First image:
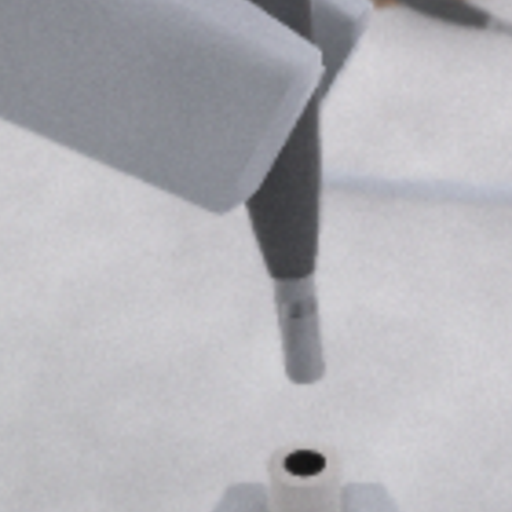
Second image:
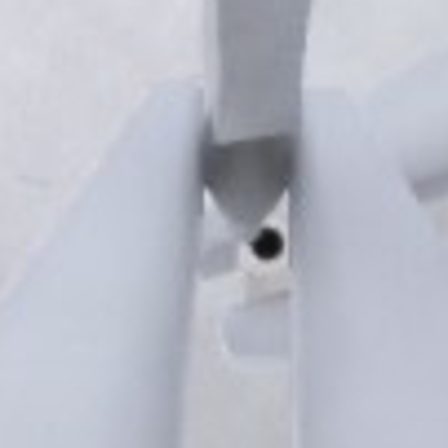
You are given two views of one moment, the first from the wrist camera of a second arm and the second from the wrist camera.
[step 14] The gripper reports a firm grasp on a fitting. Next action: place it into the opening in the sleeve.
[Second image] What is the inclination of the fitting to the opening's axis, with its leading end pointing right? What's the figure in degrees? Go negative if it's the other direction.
-1

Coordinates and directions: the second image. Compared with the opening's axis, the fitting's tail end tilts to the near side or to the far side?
near side

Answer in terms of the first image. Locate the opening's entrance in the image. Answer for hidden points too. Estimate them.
(304, 462)

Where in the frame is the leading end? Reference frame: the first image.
(305, 375)

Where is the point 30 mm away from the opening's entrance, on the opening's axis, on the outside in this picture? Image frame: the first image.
(298, 177)

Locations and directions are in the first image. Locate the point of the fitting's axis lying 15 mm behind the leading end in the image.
(287, 233)

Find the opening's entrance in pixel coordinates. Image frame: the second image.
(266, 243)

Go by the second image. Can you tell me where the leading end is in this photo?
(245, 227)

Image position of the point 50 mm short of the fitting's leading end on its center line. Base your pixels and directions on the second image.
(249, 97)

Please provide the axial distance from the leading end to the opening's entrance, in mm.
9 mm

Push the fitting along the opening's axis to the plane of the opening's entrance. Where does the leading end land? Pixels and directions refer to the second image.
(246, 248)

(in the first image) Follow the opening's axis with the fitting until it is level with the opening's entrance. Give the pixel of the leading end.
(307, 447)
